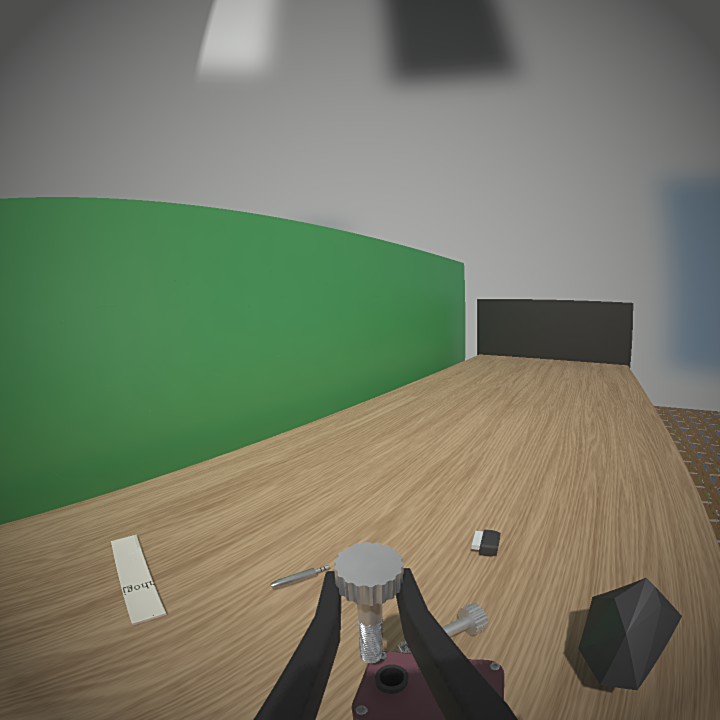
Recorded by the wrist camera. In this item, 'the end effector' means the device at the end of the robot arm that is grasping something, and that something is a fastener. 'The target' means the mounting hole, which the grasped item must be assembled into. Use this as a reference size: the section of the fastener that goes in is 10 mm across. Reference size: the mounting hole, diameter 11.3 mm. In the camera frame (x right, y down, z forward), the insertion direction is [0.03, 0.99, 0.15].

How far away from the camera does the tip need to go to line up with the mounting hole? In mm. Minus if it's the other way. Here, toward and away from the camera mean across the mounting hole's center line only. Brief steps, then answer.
Tip at (371, 655), mounting hole at (391, 676)
Gap along the axis ≈ 9.6 mm
Pushed straight in, it lands at (371, 664)
Its miss has a component of 12.0 px farther from the camera
Scale that way ≈ 1.66 px/mm
Offset = 12.0 / 1.66 = 7.2 mm
=> -7.2

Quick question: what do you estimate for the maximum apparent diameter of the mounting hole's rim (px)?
25 px

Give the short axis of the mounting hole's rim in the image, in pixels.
19 px

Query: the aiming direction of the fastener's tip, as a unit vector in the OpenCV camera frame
[0.03, 0.99, 0.15]
